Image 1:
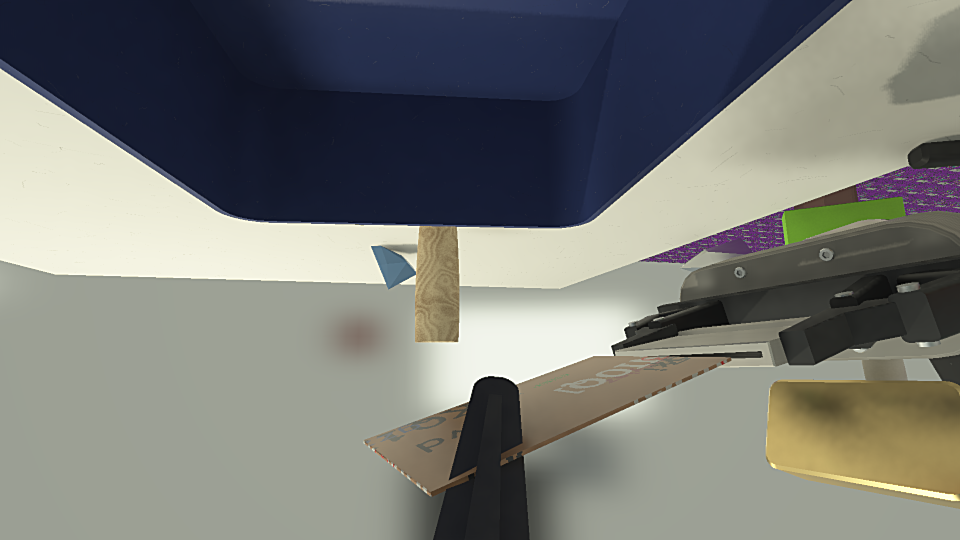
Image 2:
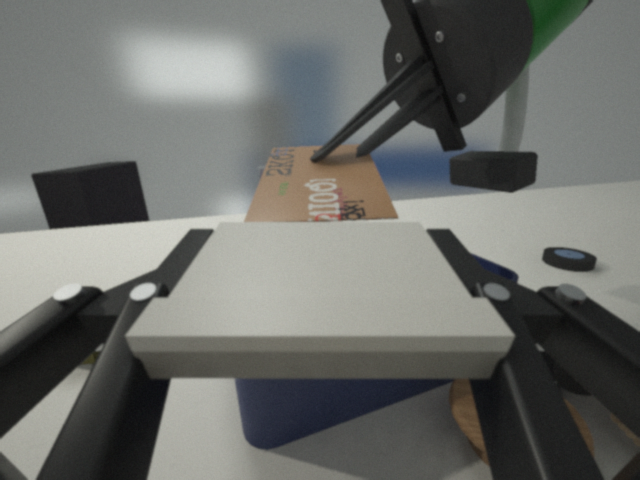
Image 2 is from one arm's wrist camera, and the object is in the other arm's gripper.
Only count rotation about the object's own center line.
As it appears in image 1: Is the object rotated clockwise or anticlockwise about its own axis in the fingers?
anticlockwise

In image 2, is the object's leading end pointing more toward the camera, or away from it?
toward

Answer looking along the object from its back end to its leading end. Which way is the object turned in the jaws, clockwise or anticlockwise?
anticlockwise

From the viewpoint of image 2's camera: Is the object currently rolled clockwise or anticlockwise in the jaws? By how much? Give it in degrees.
clockwise, 30 deg
